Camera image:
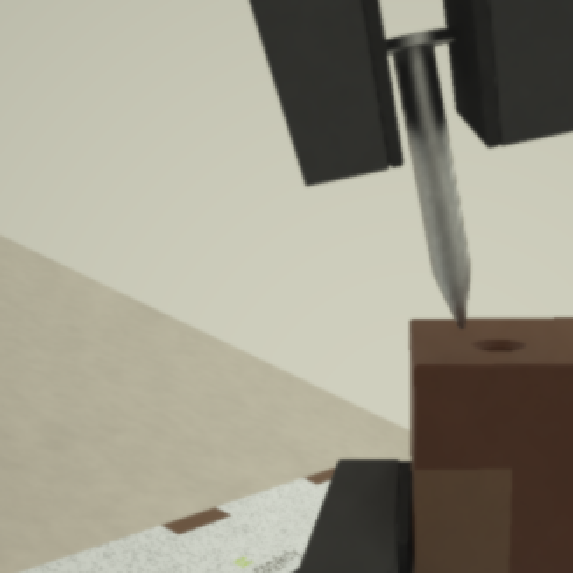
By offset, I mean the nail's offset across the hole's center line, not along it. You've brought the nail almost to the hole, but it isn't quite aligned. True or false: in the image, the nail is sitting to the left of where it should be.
True
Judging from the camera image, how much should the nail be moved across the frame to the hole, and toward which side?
4 mm toward the right
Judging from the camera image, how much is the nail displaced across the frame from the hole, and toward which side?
4 mm toward the left
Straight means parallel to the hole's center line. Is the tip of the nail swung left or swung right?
It's swung right.
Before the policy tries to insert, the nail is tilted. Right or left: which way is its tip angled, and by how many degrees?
Right, 10 degrees
